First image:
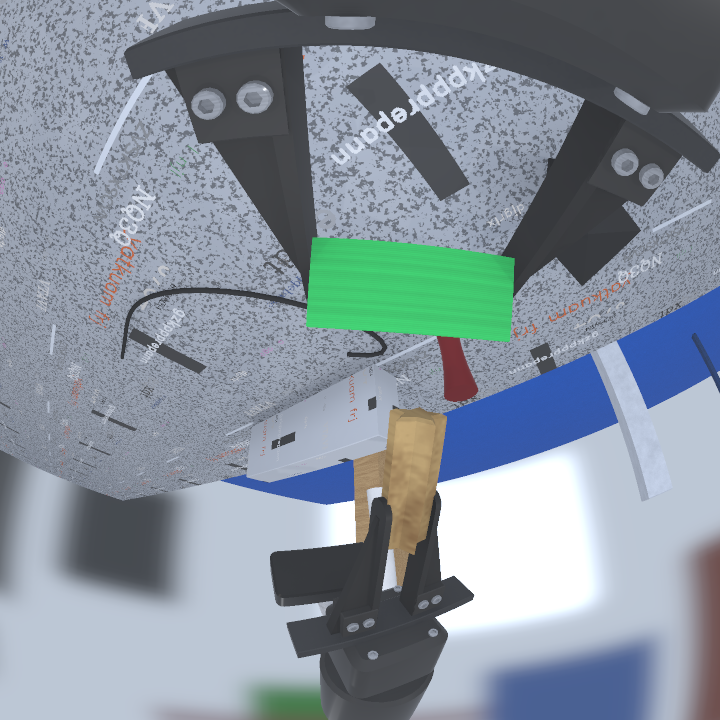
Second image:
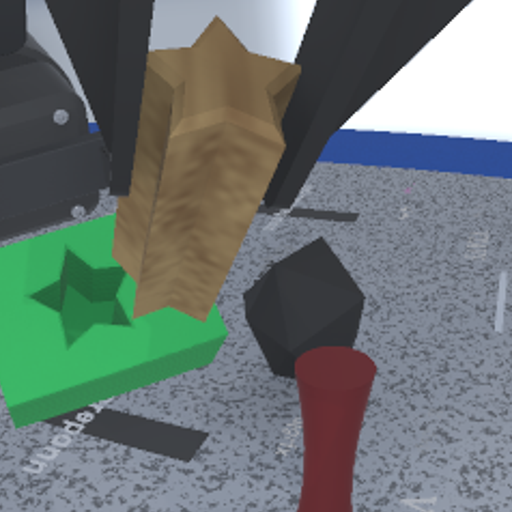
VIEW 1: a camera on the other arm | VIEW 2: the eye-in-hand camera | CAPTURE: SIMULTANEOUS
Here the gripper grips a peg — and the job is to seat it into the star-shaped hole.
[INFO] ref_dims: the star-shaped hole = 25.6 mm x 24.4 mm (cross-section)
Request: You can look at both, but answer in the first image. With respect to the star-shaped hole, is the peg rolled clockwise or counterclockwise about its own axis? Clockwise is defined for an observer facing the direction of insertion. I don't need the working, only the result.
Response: clockwise
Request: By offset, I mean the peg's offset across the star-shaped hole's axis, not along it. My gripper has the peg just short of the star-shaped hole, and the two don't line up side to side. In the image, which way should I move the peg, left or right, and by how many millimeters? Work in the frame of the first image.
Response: Left, 9 mm
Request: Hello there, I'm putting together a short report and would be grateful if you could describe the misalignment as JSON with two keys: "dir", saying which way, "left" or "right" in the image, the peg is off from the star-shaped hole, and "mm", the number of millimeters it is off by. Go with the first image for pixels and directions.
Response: {"dir": "right", "mm": 9}
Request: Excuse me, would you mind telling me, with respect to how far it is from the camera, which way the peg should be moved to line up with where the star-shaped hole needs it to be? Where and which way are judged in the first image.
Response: Nearer the camera
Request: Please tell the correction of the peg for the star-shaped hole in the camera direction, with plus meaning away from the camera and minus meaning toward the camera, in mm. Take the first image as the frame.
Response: -16 mm
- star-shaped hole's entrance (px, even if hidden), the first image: (397, 331)
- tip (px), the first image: (418, 413)
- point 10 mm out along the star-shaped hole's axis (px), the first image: (395, 362)
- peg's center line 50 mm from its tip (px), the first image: (403, 524)
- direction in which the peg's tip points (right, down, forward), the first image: [0.07, -0.99, -0.12]
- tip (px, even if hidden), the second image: (167, 278)
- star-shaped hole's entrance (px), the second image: (84, 294)
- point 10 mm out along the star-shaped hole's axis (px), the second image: (85, 277)
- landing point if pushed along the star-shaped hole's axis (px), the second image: (152, 331)
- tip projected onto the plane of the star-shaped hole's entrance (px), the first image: (425, 332)
